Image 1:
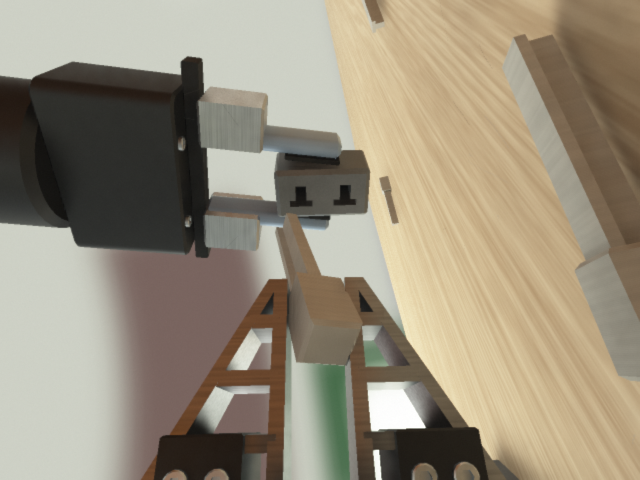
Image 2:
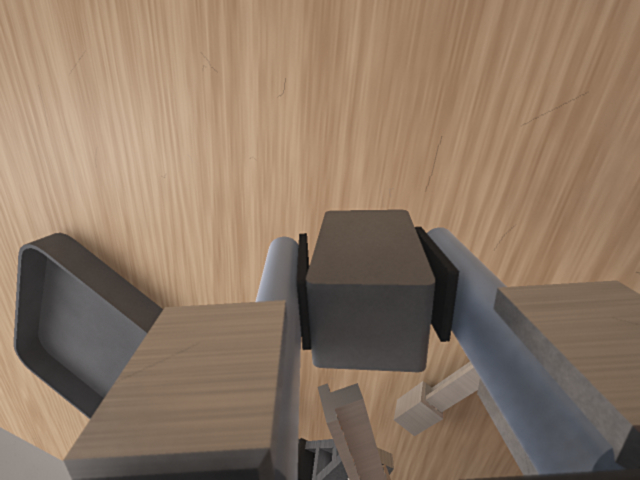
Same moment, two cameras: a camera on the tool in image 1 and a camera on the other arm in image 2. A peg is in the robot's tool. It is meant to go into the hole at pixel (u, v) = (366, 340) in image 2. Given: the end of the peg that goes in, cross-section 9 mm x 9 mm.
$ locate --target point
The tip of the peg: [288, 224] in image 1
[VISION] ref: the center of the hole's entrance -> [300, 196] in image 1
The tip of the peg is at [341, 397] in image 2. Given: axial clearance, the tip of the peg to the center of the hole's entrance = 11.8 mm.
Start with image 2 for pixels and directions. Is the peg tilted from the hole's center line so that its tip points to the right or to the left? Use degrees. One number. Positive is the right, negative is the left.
-10

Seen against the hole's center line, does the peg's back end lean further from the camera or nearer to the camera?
Further

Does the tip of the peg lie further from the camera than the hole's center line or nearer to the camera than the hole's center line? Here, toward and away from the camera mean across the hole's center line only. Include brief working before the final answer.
Image 2: tip at [341, 397], hole at [366, 340]
Image 1: tip at [288, 224], hole at [300, 196]
Let g be the gap along the axis, d the offset away from image 2's camera, and s the offset to the right in image 2
s ≈ -5.5 mm
In image 2 it looks 12.3 mm out along the axis: 0.77 g - 0.64 d - 0.03 s = 12.3
In image 1 it looks -4.7 mm across the axis (right is positive): 1.0 d - 0.02 s = -4.7
Solving: g = 11.8 mm, d = -4.8 mm
So: Nearer

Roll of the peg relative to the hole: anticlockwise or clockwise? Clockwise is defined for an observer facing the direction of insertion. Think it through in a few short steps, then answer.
Across its tip, its midline runs from [321, 404] to [360, 390]
Matched to the hole, that would run from [321, 398] to [361, 396]
So it's rolled about 18° clockwise
So: Clockwise
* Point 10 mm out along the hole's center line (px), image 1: [300, 209]
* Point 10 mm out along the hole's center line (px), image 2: [365, 375]
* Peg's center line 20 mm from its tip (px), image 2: [356, 443]
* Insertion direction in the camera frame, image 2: [-0.05, -0.91, -0.41]
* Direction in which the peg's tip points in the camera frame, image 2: [-0.23, -0.81, -0.53]
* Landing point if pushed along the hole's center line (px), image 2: [339, 355]
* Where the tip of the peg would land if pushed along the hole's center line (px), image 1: [289, 208]

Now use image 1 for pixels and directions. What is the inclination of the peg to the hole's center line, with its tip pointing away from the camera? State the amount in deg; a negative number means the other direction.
10

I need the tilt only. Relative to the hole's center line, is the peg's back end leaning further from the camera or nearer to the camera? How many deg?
10 degrees nearer

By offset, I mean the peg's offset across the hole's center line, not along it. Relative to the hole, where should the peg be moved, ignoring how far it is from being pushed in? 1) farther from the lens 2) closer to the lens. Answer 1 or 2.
2

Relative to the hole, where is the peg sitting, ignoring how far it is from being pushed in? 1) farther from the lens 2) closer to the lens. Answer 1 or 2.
1
